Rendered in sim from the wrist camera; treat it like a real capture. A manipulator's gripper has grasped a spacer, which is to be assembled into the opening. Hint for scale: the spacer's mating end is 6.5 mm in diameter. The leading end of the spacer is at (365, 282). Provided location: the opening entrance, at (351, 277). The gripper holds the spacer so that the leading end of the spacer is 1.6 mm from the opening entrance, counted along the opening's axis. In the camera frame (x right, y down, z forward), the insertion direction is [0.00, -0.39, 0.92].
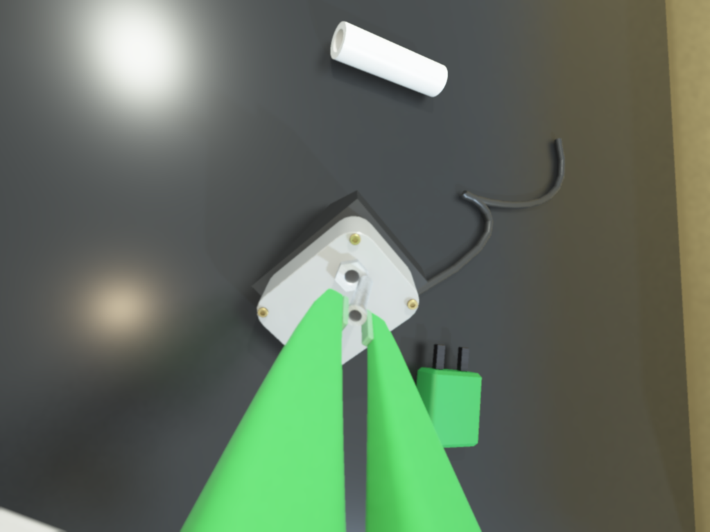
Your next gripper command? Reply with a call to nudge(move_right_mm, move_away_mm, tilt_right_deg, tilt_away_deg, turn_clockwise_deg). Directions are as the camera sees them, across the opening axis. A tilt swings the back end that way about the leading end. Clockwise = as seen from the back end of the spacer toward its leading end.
nudge(-6.2, -2.0, 9, 1, 0)
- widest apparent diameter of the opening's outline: 15 px
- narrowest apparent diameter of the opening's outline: 14 px
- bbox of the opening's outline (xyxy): [344, 270, 359, 284]
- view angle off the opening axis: 24 deg
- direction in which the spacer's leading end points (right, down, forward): [0.15, -0.37, 0.92]
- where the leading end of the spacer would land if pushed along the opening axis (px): (365, 280)
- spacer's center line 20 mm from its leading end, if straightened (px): (366, 303)
